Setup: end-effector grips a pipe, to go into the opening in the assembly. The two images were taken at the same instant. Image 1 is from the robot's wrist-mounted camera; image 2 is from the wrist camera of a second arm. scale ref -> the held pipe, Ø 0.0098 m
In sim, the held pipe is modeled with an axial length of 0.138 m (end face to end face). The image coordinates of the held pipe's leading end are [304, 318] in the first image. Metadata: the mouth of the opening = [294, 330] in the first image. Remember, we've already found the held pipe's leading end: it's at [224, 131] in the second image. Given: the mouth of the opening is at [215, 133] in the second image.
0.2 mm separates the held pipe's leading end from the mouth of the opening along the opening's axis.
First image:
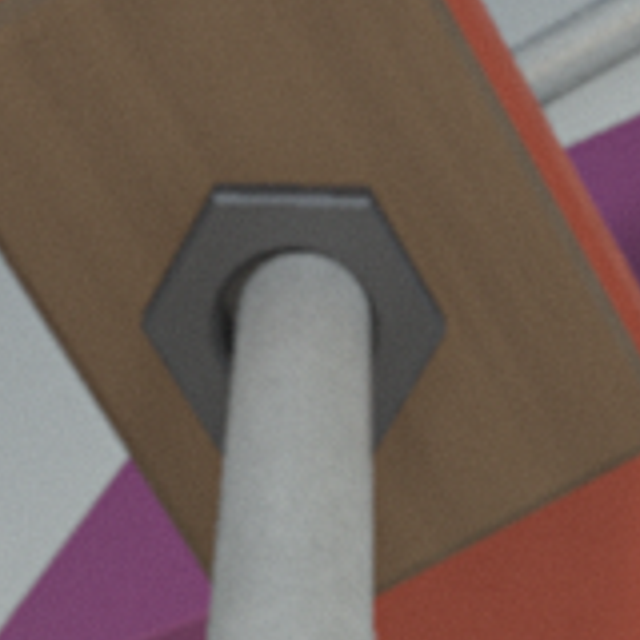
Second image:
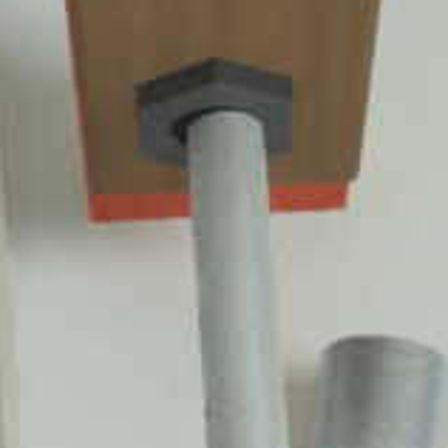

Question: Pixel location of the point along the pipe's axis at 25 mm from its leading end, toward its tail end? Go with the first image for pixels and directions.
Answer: [300, 419]
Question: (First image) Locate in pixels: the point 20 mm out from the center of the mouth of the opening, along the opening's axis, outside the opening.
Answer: [290, 411]
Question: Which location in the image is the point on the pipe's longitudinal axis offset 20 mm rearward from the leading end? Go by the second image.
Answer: [234, 269]
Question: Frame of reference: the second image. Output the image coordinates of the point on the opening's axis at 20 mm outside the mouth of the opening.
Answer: [225, 270]
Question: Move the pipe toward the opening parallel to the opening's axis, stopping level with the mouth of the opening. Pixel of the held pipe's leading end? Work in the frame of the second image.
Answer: [224, 130]
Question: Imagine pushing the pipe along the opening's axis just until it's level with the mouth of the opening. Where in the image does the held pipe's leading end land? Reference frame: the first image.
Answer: [304, 317]
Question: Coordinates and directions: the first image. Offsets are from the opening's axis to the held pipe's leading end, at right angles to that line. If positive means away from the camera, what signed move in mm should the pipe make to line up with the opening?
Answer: +1.1 mm
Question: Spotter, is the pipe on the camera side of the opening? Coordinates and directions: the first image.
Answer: Yes
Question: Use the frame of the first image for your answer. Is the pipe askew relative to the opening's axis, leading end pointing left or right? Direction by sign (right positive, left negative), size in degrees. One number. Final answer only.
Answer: 0
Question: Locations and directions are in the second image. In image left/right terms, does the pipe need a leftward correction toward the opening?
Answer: Yes
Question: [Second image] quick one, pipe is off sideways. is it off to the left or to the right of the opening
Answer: to the right
